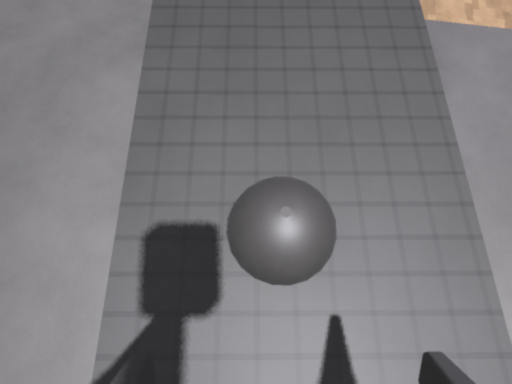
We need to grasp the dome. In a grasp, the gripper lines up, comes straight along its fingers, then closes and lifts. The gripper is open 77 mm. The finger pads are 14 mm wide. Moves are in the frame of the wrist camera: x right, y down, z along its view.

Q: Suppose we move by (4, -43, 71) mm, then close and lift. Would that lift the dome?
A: No.
